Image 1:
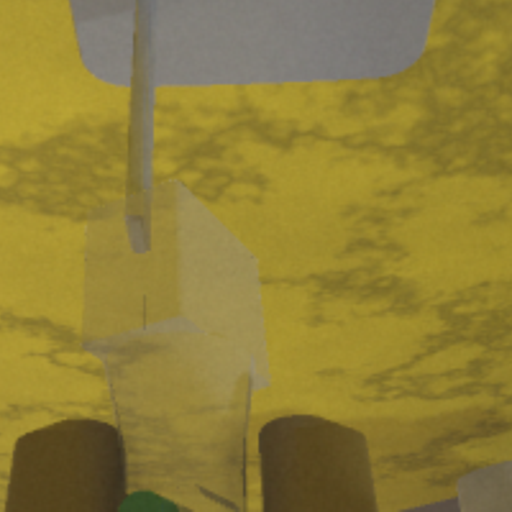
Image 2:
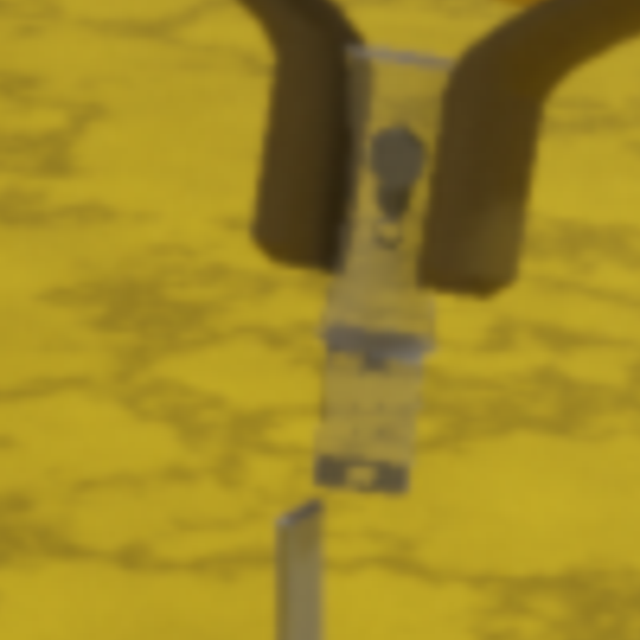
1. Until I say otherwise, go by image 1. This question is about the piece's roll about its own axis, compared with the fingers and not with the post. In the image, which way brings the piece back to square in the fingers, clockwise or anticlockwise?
clockwise
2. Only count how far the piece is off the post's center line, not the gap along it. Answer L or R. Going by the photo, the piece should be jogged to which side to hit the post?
L
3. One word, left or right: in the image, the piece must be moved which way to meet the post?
left
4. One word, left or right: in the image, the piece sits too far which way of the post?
right
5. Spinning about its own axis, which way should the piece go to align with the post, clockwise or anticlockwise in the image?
It should go clockwise.
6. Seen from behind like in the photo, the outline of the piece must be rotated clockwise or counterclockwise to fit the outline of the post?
clockwise
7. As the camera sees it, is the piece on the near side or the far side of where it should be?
the near side
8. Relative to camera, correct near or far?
Far
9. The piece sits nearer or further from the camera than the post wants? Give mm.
Nearer, 5 mm.
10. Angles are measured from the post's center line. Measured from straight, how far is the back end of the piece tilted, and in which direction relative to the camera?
7°, toward the camera
